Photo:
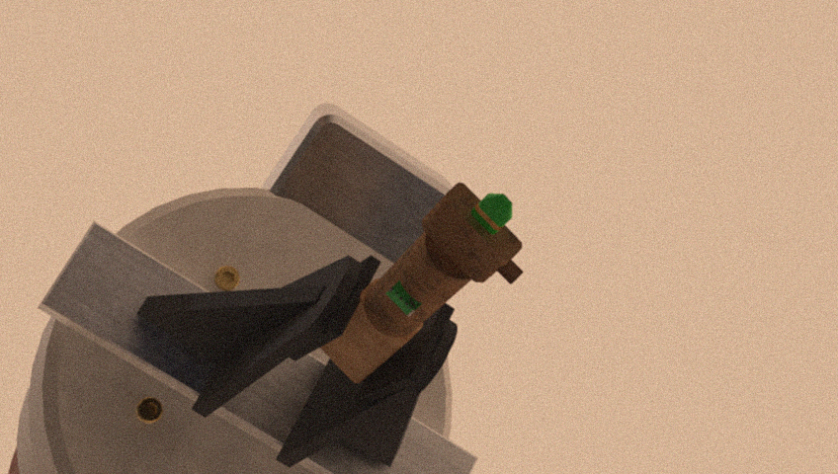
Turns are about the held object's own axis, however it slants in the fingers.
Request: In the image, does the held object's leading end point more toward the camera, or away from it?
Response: Toward
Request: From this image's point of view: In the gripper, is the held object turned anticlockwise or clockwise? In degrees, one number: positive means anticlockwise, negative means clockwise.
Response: -17
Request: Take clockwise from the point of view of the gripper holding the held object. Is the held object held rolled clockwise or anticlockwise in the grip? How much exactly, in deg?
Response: Anticlockwise, 17°
